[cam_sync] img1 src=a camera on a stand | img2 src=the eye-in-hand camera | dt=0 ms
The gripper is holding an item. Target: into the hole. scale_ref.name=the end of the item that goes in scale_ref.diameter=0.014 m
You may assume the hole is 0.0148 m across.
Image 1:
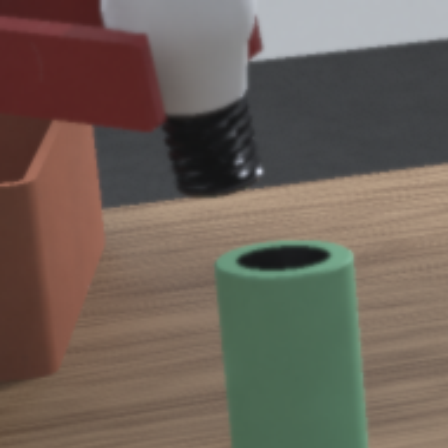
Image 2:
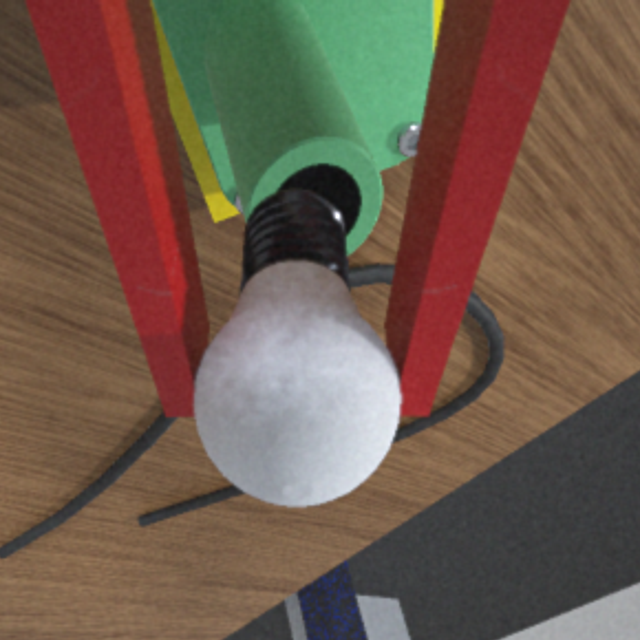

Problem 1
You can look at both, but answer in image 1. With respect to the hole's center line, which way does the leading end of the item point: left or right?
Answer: Right
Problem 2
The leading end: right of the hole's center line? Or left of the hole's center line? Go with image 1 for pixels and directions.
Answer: Left
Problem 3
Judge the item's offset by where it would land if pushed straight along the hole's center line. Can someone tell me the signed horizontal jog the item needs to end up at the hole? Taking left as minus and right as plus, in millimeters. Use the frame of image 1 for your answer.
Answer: +9 mm
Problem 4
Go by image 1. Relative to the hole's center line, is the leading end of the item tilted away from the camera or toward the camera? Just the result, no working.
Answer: Away
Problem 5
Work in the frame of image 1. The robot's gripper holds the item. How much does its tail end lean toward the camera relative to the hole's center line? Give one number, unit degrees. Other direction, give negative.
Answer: 9
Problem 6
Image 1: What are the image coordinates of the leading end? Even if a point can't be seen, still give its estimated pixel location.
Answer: [219, 180]
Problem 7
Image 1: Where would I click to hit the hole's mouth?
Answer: [283, 257]
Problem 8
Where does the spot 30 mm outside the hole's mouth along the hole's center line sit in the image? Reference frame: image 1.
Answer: [266, 66]
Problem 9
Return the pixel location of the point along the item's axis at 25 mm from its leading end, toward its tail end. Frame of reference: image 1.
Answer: [184, 27]
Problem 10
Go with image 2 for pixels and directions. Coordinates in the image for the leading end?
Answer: [294, 236]
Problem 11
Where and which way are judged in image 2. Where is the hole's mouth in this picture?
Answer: [315, 212]
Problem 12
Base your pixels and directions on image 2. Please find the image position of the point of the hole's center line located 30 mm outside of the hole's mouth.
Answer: [365, 354]
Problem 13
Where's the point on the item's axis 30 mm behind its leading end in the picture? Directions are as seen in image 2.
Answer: [296, 413]
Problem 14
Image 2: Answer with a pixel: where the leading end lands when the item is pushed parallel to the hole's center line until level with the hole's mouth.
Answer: [275, 177]
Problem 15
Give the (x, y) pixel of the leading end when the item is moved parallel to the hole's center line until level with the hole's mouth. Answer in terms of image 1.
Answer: [227, 263]
